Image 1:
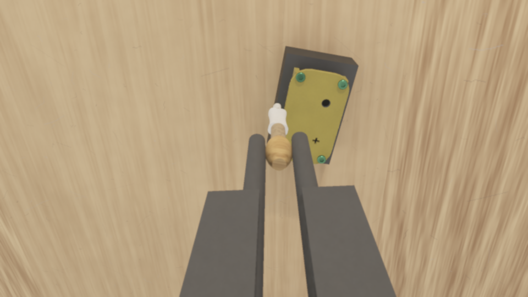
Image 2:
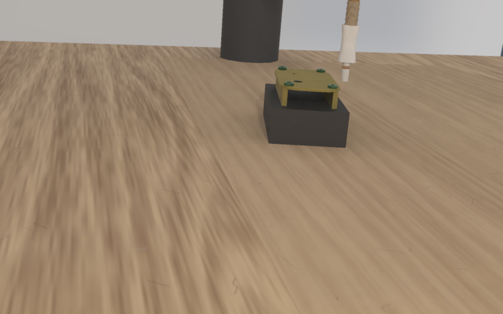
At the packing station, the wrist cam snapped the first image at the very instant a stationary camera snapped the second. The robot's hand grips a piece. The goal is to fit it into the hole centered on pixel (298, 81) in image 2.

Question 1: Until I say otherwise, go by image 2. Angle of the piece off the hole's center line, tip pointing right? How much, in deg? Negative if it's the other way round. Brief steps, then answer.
Tip at (344, 80)
30 mm back along its center line: (350, 32)
If it were straight, that would be at (349, 32)
The difference has a component of 0.3 px right
At about 1.65 px/mm, that's 0.3 / 1.65 = 0.2 mm
Its rear end leans asin(0.2 / 30) = 0° that way
=> 0

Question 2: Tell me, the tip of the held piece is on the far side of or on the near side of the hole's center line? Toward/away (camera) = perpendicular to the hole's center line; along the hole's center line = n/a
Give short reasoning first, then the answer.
Image 2: tip at (344, 80), hole at (298, 81)
Image 1: tip at (277, 106), hole at (326, 103)
Let g be the gap along the axis, d the offset away from image 2's camera, and s the offset to the right in image 2
s ≈ 28.3 mm
In image 2 it looks 2.8 mm out along the axis: 0.98 g + 0.19 d - 0.01 s = 2.8
In image 1 it looks -28.7 mm across the axis (right is positive): -0.68 d - 0.73 s = -28.7
Solving: g = 0.9 mm, d = 11.8 mm
=> Far side

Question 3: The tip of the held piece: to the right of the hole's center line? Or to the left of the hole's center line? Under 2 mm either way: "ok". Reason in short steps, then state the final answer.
Tip at (344, 80), hole at (298, 81)
Gap along the axis ≈ 0.8 mm
Pushed straight in, it lands at (344, 82)
Its miss has a component of 45.9 px right
Scale that way ≈ 1.62 px/mm
Offset = 45.9 / 1.62 = 28.3 mm
=> Right
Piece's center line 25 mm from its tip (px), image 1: (277, 122)
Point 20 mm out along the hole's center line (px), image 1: (330, 115)
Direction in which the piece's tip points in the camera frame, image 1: [0.02, -0.46, 0.89]
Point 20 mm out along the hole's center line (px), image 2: (301, 48)
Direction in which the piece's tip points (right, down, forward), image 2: [-0.07, 0.95, 0.31]
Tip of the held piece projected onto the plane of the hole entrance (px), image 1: (277, 106)
